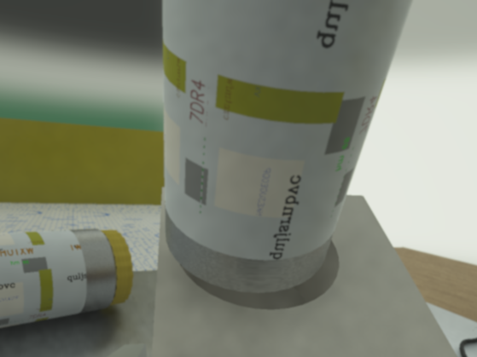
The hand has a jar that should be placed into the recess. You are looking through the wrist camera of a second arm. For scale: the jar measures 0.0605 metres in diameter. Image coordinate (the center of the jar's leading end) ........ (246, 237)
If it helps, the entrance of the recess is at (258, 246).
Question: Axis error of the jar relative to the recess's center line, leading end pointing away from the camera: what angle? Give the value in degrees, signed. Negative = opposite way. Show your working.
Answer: Leading end at (246, 237)
50 mm back along its center line: (267, 109)
If it were straight, that would be at (267, 109)
The difference has a component of 0.0 px away from the camera
At about 1.29 px/mm, that's 0.0 / 1.29 = 0.0 mm
Its rear end leans asin(0.0 / 50) = 0° that way
Answer: 0

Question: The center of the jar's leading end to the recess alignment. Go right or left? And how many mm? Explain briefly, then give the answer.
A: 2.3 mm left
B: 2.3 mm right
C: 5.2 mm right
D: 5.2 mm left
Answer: Leading end at (246, 237), recess at (258, 246)
Gap along the axis ≈ 8.1 mm
Pushed straight in, it lands at (244, 253)
Its miss has a component of 13.1 px left
Scale that way ≈ 2.51 px/mm
Offset = 13.1 / 2.51 = 5.2 mm
Answer: C

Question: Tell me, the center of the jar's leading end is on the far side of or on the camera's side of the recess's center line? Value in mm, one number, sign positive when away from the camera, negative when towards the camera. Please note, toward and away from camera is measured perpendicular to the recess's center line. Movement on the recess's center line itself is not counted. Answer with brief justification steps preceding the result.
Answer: Leading end at (246, 237), recess at (258, 246)
Gap along the axis ≈ 8.1 mm
Pushed straight in, it lands at (244, 253)
Its miss has a component of 9.2 px towards the camera
Scale that way ≈ 1.62 px/mm
Offset = 9.2 / 1.62 = 5.7 mm
Answer: -5.7

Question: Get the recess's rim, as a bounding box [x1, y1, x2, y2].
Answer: [176, 200, 338, 309]

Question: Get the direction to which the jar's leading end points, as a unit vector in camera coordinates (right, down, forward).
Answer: [-0.13, 0.74, 0.66]

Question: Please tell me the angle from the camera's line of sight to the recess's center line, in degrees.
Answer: 50
